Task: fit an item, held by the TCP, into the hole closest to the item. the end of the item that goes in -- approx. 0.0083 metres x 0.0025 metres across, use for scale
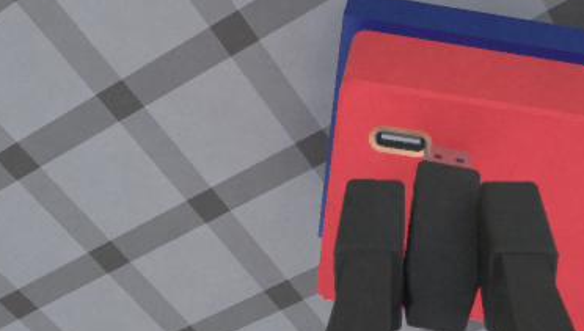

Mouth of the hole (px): (400, 141)
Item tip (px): (448, 153)
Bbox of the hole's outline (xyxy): [374, 130, 426, 151]
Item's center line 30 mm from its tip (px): (440, 272)
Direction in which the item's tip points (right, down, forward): [0.06, -0.60, 0.79]
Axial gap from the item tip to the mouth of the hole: 0.4 mm
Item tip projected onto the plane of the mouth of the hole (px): (448, 152)
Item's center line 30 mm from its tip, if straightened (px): (452, 257)

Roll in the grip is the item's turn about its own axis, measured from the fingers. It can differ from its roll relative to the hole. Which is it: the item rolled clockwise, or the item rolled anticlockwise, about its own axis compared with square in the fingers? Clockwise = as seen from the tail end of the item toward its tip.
Clockwise

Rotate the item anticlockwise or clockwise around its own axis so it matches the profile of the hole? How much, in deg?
Anticlockwise, 1 degree

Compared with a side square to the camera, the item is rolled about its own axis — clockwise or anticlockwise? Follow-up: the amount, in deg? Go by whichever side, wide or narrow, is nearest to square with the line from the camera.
Clockwise, 9 degrees

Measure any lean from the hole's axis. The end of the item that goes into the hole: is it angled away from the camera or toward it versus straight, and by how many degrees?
Toward the camera, 5°

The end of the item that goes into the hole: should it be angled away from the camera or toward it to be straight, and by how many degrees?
Away from the camera, 5°

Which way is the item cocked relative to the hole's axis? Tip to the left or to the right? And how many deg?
Right, 3 degrees

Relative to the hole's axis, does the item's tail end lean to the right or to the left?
Left

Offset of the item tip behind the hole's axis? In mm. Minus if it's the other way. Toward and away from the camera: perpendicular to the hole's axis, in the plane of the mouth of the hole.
2.1
